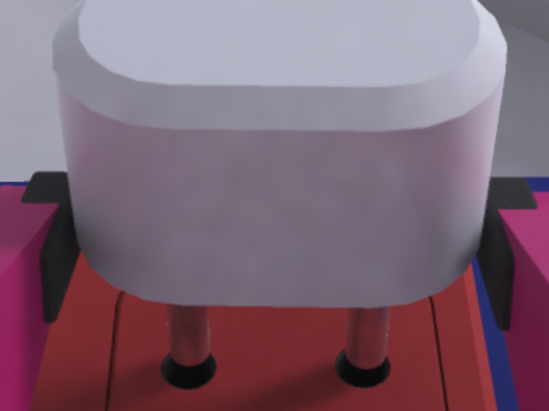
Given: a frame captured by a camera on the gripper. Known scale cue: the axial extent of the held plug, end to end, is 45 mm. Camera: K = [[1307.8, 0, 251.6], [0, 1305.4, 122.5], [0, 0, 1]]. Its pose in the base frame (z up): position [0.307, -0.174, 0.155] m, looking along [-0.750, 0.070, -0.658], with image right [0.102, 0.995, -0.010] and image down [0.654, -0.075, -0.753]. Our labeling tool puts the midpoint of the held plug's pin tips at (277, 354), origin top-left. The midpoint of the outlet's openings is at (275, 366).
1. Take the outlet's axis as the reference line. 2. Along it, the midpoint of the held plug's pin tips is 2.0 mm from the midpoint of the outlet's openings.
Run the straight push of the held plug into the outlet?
Yes. It's lined up and straight, so push it straight in.
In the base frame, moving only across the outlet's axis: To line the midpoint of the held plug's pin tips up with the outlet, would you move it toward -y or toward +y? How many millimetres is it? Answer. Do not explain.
0 mm
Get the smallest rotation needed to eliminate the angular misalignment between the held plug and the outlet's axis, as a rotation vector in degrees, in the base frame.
[0, 0, 0]
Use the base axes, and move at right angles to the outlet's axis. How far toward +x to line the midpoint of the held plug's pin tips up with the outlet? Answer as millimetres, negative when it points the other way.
0
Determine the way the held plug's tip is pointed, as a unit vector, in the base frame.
[0.00, 0.00, -1.00]
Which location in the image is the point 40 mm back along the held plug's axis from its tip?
(278, 65)
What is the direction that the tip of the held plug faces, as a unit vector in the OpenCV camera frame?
[0.01, 0.75, 0.66]
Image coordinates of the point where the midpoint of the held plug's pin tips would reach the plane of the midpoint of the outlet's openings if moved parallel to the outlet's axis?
(277, 365)
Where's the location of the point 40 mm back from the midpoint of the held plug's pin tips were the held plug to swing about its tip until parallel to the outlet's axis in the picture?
(278, 66)
